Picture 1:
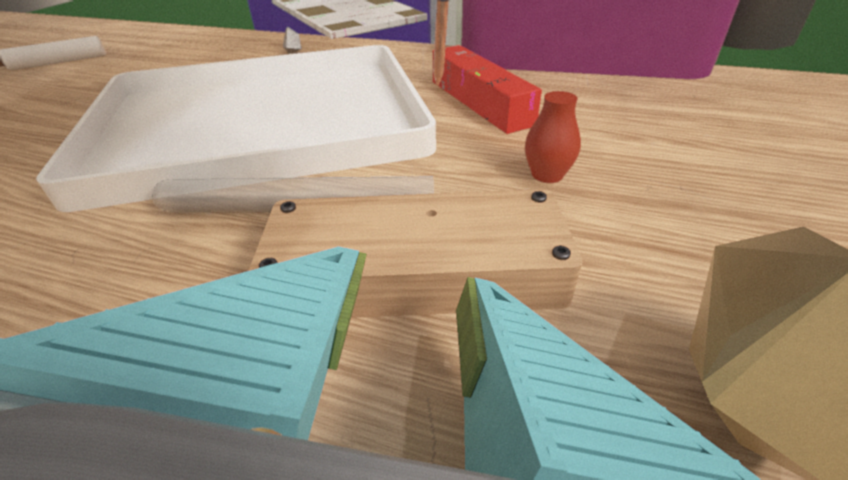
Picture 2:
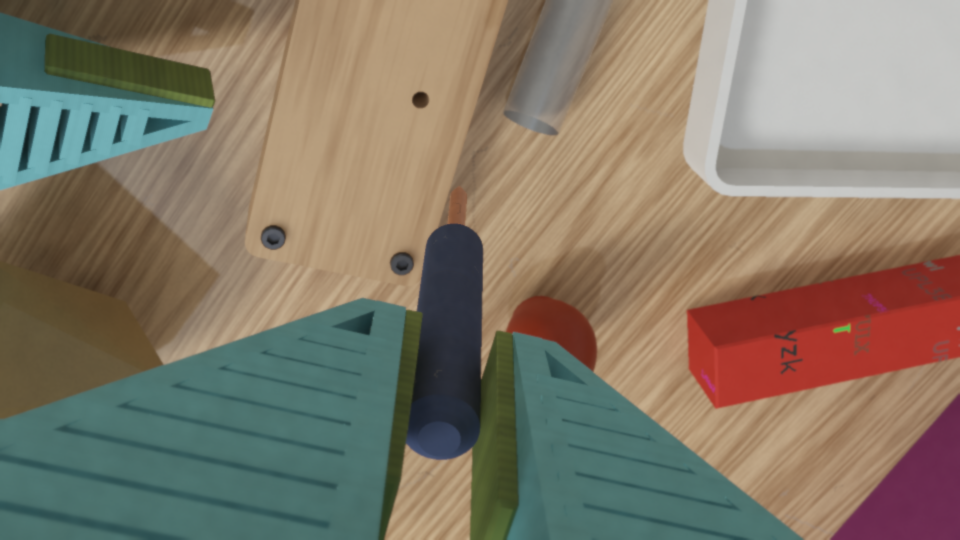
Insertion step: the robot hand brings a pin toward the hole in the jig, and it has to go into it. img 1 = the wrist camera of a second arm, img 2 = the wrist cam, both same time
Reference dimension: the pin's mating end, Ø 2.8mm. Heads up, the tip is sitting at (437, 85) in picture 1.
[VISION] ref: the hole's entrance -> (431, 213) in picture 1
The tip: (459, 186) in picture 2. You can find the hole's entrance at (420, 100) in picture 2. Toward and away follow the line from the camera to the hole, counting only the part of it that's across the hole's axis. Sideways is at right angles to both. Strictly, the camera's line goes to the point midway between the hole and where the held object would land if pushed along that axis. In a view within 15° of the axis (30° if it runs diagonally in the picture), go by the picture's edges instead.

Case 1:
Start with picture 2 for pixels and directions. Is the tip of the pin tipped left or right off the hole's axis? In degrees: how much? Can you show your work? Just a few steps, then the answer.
Tip at (459, 186)
50 mm back along its center line: (447, 338)
If it were straight, that would be at (520, 334)
The difference has a component of 68.9 px left
At about 8.13 px/mm, that's 68.9 / 8.13 = 8.5 mm
Its tail end leans asin(8.5 / 50) = 10° that way, so its tip points right
Final answer: right, 10°
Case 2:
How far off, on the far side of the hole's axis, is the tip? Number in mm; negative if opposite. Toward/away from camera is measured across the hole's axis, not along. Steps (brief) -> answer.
Picture 2: tip at (459, 186), hole at (420, 100)
Picture 1: tip at (437, 85), hole at (431, 213)
Let g be the gap along the axis, d the offset away from picture 2's camera, and s the offset to the right in picture 2
s ≈ 0.6 mm
In picture 2 it looks 15.8 mm out along the axis: 0.3 g + 0.95 d = 15.8
In picture 1 it looks 34.6 mm out along the axis: 0.8 g + 0.38 d + 0.46 s = 34.6
Solving: g = 41.2 mm, d = 3.6 mm
Final answer: 3.6
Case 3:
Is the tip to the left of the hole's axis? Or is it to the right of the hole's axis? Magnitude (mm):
right, 0.6 mm
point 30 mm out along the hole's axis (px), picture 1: (429, 128)
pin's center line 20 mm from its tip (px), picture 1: (442, 9)
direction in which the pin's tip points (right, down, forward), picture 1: [-0.03, 0.65, 0.76]
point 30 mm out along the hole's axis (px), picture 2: (440, 148)
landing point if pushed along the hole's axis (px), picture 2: (429, 114)
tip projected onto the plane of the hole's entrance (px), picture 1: (438, 208)
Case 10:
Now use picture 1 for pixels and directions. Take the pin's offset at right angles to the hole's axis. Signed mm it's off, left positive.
-2.3 mm
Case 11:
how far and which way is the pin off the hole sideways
2.3 mm right
